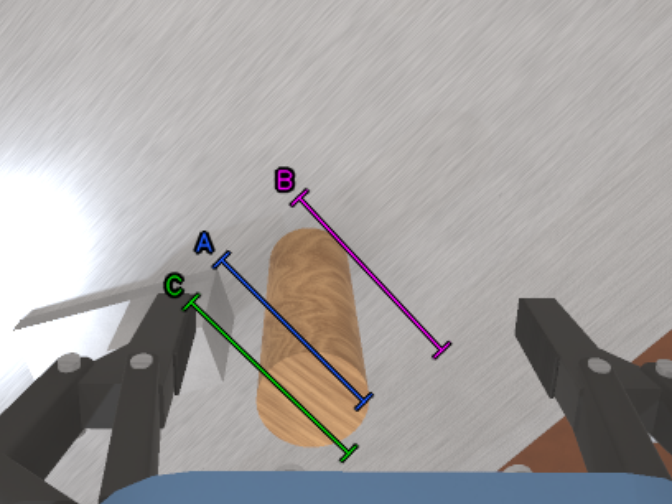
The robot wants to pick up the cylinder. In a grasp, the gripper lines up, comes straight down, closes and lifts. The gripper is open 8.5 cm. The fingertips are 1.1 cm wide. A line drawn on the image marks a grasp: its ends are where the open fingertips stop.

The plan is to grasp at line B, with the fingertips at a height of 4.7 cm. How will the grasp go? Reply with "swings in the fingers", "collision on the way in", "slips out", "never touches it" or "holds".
never touches it
